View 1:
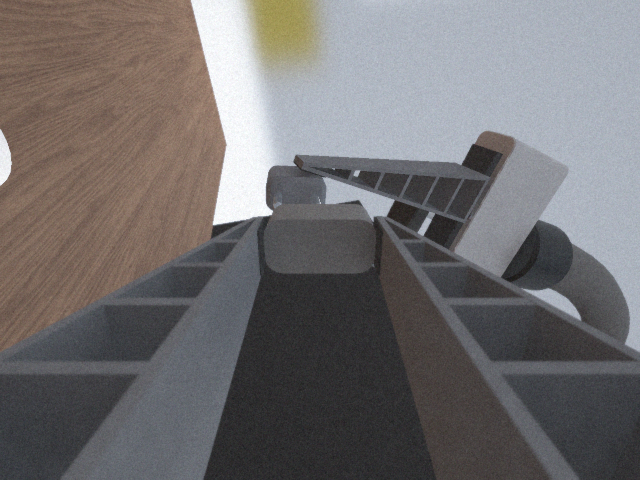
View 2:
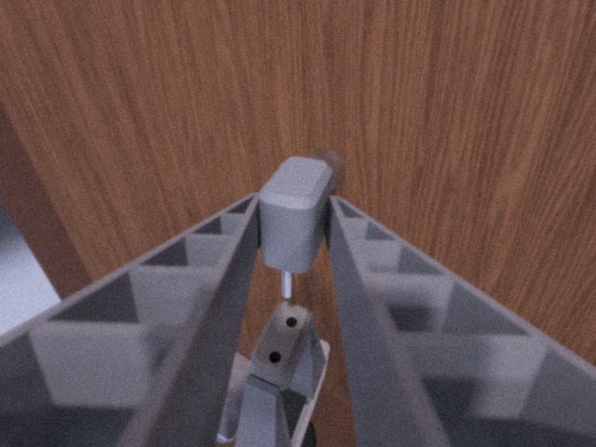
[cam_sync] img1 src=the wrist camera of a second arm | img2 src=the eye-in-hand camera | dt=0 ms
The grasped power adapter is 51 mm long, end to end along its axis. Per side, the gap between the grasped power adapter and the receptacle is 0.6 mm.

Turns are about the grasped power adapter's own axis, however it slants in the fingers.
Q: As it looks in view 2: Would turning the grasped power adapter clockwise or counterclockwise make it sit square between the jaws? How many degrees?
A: 17.4° counterclockwise
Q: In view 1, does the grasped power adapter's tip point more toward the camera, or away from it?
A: Toward
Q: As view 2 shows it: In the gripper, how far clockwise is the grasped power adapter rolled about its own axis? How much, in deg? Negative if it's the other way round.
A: 17.4
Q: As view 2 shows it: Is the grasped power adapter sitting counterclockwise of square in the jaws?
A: No
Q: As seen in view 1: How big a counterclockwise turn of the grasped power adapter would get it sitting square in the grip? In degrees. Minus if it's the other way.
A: -17.4
